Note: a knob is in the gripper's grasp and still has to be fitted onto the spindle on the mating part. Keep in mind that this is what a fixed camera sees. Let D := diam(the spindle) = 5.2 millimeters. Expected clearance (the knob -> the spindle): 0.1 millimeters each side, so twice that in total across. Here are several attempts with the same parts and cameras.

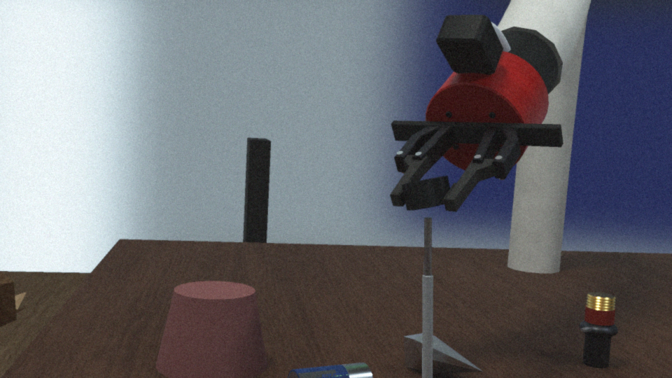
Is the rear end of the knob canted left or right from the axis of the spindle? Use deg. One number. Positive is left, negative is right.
+11.6
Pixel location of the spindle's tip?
[428, 217]
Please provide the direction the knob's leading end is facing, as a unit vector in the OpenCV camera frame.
[0.20, 0.98, 0.02]
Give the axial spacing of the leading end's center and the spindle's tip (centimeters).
0.8 cm

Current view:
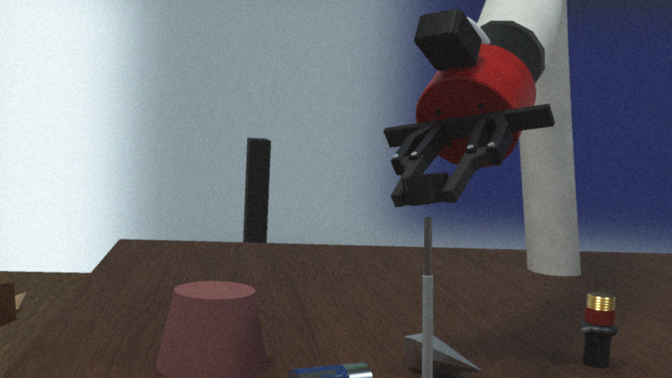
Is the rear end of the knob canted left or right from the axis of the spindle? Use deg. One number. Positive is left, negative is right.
+8.0
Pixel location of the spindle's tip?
[428, 217]
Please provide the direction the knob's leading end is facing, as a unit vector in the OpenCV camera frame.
[0.15, 0.99, 0.07]
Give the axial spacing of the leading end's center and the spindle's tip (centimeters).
1.1 cm

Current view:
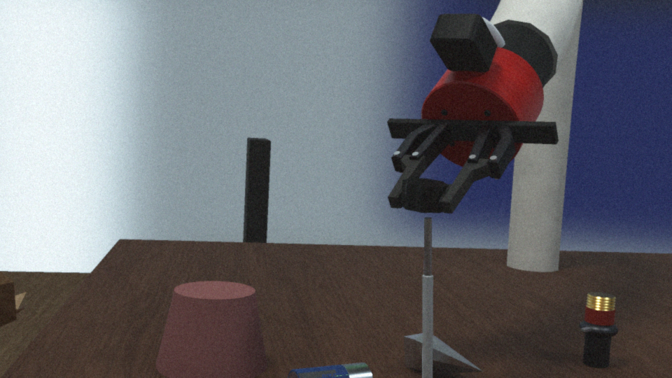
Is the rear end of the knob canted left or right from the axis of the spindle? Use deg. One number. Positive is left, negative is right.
-5.6
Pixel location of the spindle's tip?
[428, 217]
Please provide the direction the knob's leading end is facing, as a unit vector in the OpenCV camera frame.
[-0.08, 0.98, 0.20]
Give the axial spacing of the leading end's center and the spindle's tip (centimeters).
0.6 cm

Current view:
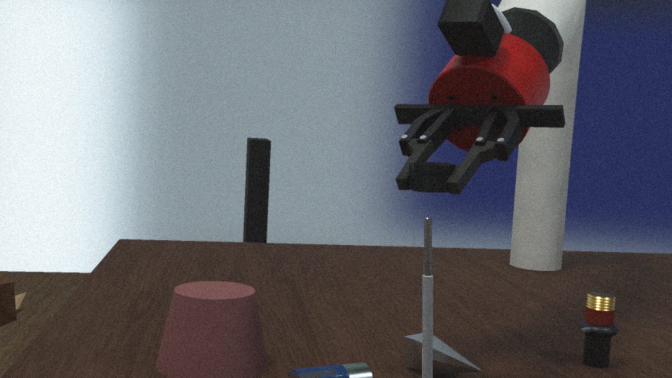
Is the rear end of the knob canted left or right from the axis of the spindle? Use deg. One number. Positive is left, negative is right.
-1.2
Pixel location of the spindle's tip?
[428, 217]
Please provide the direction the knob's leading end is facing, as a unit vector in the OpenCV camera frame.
[-0.01, 0.99, 0.12]
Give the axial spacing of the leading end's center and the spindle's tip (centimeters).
1.7 cm

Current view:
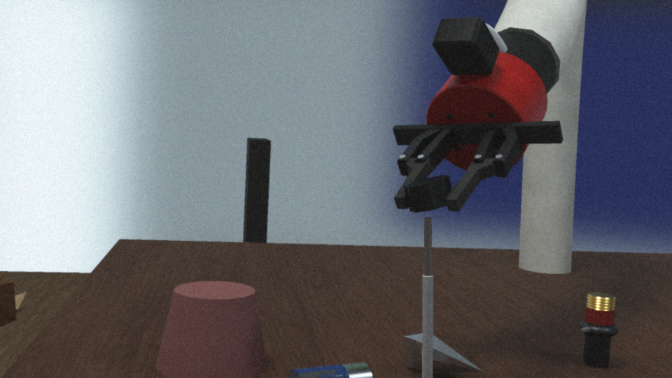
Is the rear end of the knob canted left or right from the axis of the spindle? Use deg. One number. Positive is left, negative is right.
+14.0
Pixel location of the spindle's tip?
[428, 217]
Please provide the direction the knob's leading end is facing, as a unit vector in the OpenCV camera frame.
[0.25, 0.96, 0.11]
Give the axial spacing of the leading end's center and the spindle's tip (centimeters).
0.7 cm

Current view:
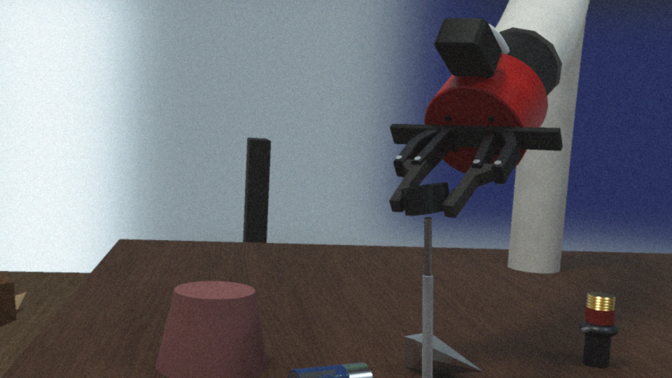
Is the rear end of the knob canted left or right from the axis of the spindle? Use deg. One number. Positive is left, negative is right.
+9.5
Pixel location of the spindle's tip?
[428, 217]
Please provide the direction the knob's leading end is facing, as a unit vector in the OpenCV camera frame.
[0.17, 0.99, 0.04]
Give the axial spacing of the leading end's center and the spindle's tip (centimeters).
0.4 cm

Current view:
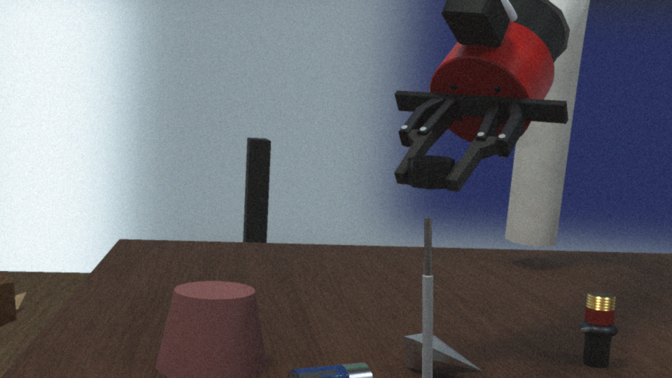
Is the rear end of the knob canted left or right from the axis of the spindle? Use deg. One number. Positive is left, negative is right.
-1.5
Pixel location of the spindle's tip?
[428, 217]
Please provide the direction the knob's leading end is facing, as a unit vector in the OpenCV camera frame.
[-0.01, 0.98, 0.20]
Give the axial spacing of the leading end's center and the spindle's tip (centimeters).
2.1 cm

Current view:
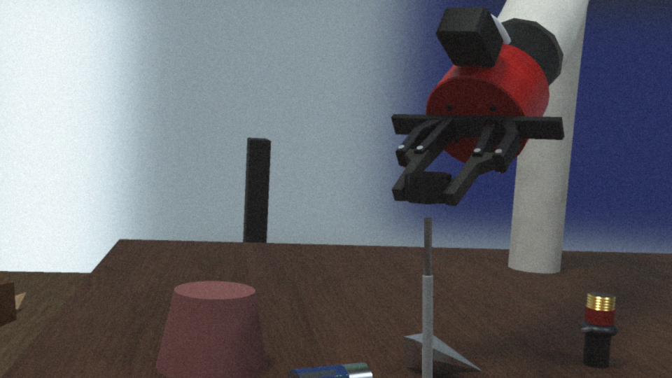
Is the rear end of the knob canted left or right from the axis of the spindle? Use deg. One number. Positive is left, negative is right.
0.0
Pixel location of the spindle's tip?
[428, 217]
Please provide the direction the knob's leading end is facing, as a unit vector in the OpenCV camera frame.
[0.01, 0.99, 0.15]
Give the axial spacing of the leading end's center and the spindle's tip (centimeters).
1.2 cm
